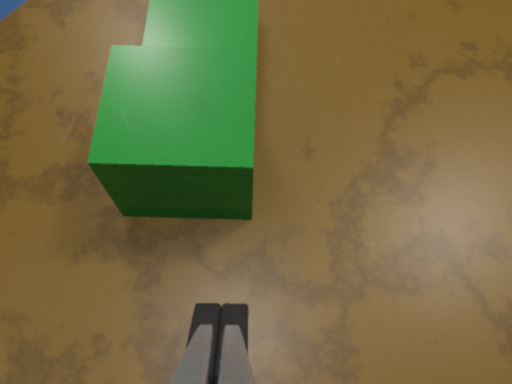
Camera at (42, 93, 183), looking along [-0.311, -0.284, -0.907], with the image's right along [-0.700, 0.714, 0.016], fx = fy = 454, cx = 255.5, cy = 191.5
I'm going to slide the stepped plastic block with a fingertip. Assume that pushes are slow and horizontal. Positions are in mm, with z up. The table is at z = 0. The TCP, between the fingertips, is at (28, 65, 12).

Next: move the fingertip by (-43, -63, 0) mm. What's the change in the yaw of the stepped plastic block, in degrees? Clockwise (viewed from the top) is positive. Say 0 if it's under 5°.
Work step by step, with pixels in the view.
The push goes from (221, 313) to (192, 138).
In the view, it goes mostly up.
The center of mass is at (190, 114). Projected to the push's height, it's at (192, 124).
The push's line passes through the center of mass.
Pushing up, through the center of mass, slides it with almost no turn.
Answer: 0

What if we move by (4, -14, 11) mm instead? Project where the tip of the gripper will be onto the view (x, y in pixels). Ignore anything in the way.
(184, 289)

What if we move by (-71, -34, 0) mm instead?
(284, 140)

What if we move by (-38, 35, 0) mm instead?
(360, 306)

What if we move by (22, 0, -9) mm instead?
(179, 361)
